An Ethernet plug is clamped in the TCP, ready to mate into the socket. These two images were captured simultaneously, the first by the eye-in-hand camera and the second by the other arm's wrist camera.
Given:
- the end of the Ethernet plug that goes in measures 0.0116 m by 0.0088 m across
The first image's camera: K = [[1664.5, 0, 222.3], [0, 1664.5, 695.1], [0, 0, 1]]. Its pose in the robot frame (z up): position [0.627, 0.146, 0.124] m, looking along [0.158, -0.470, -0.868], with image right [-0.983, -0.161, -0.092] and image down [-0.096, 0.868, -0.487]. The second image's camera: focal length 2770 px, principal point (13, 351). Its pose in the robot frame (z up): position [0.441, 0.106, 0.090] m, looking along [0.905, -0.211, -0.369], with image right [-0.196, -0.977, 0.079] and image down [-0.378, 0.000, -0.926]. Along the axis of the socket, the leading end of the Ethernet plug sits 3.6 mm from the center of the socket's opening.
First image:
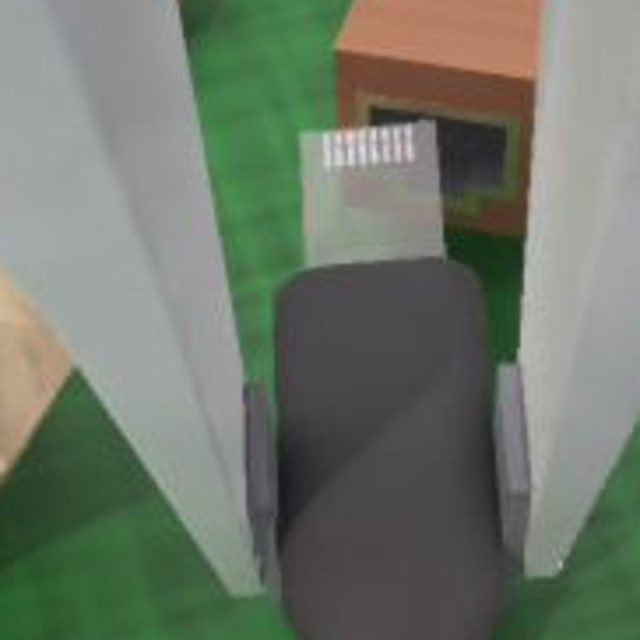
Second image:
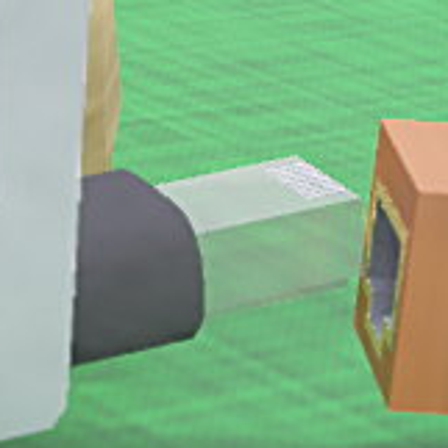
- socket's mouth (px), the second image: (384, 261)
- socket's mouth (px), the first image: (436, 147)
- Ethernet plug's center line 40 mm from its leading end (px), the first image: (391, 568)

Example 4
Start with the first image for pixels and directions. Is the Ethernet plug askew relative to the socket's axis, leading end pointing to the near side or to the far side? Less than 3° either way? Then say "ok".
near side

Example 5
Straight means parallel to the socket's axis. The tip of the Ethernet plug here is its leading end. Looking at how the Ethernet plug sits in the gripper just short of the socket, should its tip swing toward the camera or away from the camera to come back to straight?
Its tip should swing 4° away from the camera.
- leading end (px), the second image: (332, 213)
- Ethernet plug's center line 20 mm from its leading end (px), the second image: (103, 264)
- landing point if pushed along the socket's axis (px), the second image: (377, 216)
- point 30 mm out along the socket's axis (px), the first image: (339, 406)
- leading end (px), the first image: (368, 149)
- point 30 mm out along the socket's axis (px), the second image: (6, 237)
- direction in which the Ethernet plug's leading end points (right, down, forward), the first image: [-0.02, -0.94, 0.34]
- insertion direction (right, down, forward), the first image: [0.32, -0.84, 0.44]

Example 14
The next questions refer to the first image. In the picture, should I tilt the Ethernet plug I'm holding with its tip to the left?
No

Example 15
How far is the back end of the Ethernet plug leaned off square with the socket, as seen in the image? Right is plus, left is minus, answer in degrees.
21°
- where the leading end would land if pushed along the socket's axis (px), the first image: (379, 121)

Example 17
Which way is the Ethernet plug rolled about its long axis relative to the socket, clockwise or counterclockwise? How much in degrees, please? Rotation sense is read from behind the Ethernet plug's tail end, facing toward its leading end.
0°

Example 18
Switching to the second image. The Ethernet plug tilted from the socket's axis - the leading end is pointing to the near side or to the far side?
far side

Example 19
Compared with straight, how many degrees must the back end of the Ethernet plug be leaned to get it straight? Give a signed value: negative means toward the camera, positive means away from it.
+15°

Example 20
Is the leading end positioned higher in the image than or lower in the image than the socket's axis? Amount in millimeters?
higher, 3.6 mm

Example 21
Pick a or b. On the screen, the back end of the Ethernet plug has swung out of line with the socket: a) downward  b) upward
a
